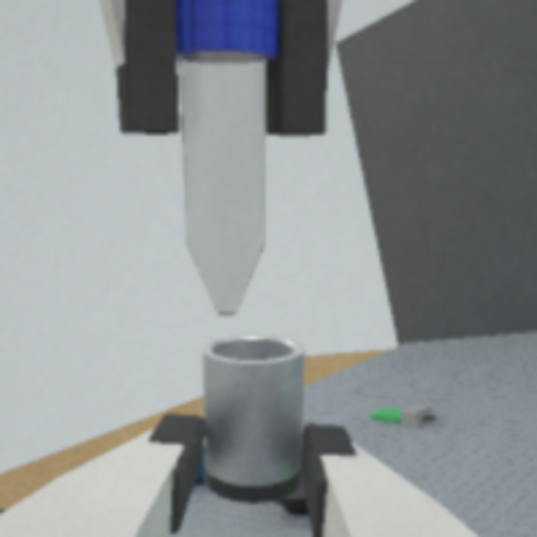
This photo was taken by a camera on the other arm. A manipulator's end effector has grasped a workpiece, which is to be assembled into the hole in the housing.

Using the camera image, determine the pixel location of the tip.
(226, 314)
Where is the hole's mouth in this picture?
(253, 347)
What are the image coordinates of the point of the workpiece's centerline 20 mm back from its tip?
(224, 198)
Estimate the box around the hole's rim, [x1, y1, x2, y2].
[211, 336, 294, 359]
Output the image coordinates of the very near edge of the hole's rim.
(254, 359)
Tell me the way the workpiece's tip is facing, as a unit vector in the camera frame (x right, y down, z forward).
[0.00, 0.95, 0.30]
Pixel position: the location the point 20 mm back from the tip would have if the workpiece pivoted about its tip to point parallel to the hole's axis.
(224, 198)
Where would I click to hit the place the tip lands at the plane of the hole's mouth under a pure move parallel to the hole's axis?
(227, 351)
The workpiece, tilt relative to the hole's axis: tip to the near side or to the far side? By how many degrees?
0°
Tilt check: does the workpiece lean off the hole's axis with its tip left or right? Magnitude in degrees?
0°
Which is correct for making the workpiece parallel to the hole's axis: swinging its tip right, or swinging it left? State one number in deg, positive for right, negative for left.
0
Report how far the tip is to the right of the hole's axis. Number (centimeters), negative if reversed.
-0.5
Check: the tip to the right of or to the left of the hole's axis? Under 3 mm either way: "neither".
left
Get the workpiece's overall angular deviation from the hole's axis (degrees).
0
